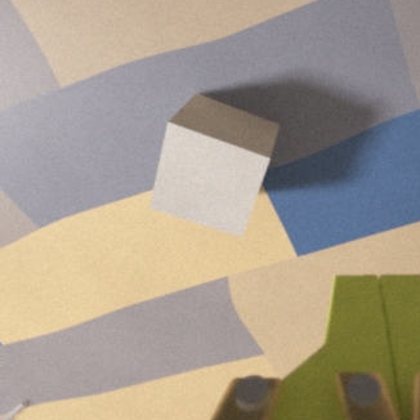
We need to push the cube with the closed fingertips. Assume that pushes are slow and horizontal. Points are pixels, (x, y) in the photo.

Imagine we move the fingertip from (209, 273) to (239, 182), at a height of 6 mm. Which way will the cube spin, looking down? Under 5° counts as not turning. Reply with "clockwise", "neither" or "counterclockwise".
counterclockwise

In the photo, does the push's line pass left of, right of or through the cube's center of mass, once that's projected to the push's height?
Right of it

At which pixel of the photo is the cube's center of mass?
(218, 163)
